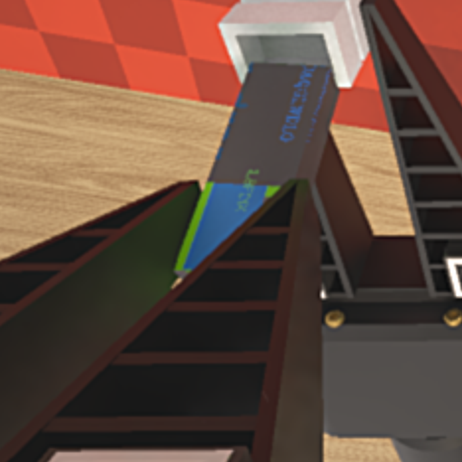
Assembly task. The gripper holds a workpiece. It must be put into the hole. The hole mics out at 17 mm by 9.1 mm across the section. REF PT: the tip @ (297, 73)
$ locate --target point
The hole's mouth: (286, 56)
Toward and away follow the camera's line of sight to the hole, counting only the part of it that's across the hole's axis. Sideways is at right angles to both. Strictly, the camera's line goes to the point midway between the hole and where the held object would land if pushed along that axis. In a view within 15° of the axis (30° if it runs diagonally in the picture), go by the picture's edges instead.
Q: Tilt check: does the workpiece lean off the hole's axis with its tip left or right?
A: Left
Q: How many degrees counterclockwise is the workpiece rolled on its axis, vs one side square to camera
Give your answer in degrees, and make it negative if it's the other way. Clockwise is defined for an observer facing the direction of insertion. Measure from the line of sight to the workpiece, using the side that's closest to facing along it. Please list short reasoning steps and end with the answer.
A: Across its tip, its midline runs from (264, 71) to (331, 74)
Square to the camera, that would run from (262, 60) to (332, 85)
So it's rolled about 30° counterclockwise
Final answer: 30
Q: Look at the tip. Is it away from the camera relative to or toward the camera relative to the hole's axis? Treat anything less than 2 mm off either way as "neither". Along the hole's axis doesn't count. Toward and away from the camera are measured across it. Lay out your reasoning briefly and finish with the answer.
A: Tip at (297, 73), hole at (286, 56)
Gap along the axis ≈ 2.2 mm
Pushed straight in, it lands at (301, 67)
Its miss has a component of 1.2 px away from the camera
Scale that way ≈ 4.2 px/mm
Offset = 1.2 / 4.2 = 0.3 mm
Final answer: neither
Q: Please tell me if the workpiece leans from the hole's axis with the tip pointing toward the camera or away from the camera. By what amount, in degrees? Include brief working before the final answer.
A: If it were straight, the workpiece would be seen about 36° from end-on
It's seen about 54° from end-on
Its back end leans 54 - 36 = 18° away from the camera, so its tip points toward the camera
Final answer: Toward, 18 deg
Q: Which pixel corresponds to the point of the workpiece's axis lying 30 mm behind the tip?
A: (254, 206)
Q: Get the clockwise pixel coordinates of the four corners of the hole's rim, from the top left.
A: (234, 35), (323, 33), (336, 76), (250, 78)
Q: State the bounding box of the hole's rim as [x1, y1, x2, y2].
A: [234, 33, 336, 78]
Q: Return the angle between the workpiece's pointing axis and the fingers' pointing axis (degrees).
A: 30 deg
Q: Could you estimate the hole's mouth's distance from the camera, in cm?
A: 16.0 cm
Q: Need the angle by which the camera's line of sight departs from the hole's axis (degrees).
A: 35 deg
